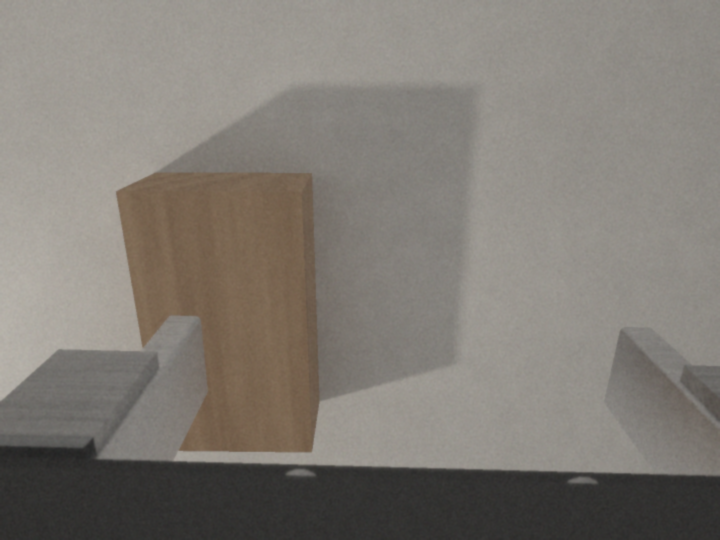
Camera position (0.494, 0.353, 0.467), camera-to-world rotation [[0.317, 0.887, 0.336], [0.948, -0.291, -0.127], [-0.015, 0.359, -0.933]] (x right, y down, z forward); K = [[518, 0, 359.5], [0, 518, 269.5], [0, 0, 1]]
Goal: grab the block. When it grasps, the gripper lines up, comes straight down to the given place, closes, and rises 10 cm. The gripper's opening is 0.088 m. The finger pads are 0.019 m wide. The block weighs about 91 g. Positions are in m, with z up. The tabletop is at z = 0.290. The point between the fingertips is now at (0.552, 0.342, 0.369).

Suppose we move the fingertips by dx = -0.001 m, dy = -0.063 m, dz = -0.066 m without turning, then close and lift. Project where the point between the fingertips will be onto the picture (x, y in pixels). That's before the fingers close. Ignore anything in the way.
(220, 307)

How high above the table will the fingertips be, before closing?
0.013 m

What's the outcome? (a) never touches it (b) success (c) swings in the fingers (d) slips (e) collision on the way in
b

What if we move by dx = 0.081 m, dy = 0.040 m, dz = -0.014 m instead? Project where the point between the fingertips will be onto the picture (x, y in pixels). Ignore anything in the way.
(620, 532)
